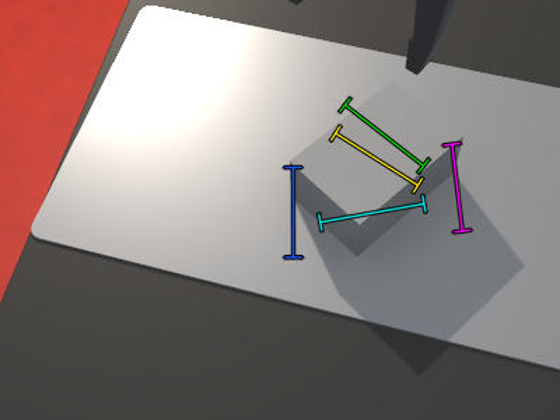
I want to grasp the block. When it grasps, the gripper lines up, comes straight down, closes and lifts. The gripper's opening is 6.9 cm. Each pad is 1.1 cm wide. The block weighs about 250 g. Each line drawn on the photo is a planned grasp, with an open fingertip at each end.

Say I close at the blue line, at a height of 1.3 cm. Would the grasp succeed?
No.
